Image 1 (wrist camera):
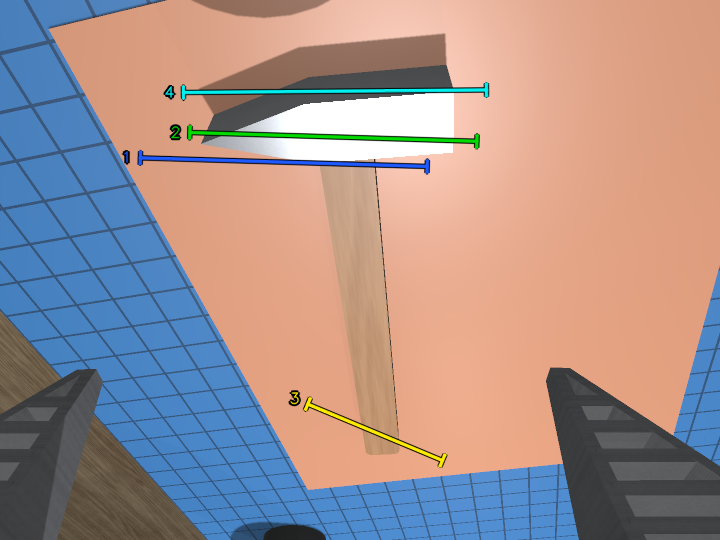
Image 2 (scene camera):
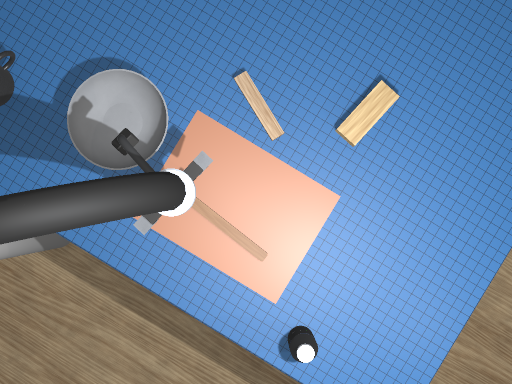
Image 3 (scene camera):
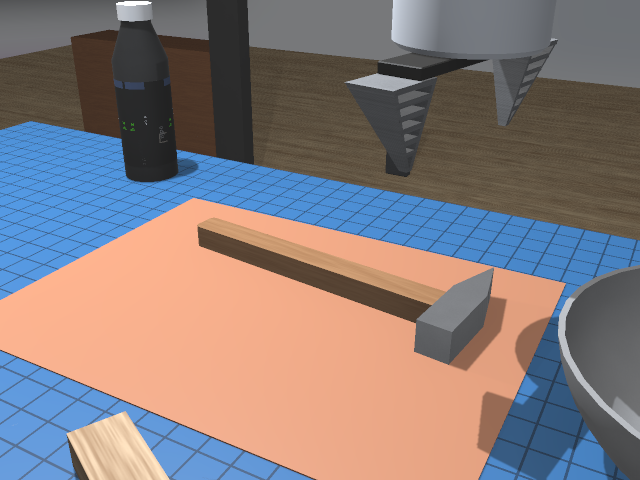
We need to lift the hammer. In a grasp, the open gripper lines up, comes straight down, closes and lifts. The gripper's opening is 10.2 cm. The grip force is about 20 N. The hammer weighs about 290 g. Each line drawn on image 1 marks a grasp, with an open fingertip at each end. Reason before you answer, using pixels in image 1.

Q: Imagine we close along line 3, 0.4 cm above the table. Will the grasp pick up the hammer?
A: Open fingertips: (307, 404) and (442, 460)
Way in: clear.
The fingers overlap it by 1.2 cm from their tips.
They meet a corner or a slope.
That's too steep for friction to hold.
Answer: No.
